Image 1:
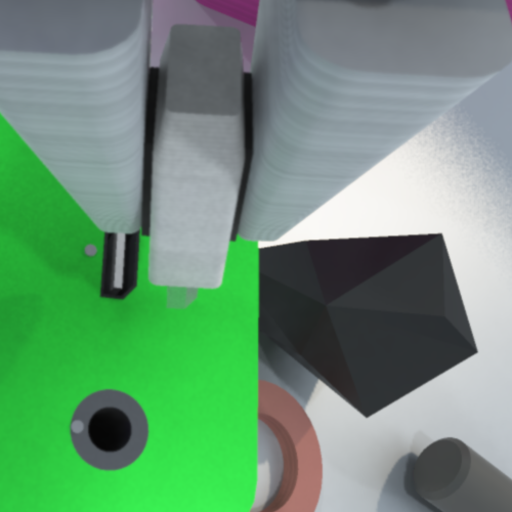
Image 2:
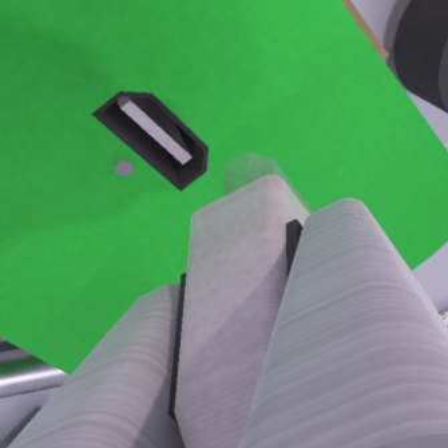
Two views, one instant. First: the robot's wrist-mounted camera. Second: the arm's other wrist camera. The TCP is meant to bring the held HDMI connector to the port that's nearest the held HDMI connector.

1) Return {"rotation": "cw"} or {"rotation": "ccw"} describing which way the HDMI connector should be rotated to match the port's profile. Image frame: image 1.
{"rotation": "ccw"}
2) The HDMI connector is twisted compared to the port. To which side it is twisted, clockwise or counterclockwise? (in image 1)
Clockwise
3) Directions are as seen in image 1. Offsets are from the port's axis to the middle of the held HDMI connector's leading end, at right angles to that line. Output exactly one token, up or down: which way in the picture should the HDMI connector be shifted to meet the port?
up
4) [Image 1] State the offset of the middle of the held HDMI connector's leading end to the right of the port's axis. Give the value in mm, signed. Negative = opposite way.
6.8
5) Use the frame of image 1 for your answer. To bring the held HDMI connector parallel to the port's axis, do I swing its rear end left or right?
Right
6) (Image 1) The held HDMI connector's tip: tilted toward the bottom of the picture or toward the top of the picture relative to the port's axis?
Down
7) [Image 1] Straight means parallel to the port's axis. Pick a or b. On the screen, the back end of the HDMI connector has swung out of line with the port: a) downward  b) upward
b
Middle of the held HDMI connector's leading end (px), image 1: (182, 270)
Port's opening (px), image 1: (120, 254)
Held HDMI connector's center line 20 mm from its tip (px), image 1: (191, 188)
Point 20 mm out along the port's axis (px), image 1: (151, 212)
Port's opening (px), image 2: (159, 137)
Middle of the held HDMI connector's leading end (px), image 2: (279, 199)
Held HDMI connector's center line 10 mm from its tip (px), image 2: (280, 257)
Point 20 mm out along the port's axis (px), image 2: (217, 254)
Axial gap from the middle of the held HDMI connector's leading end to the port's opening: 13.2 mm
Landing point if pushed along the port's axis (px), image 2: (239, 128)
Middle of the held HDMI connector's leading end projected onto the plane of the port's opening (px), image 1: (159, 292)
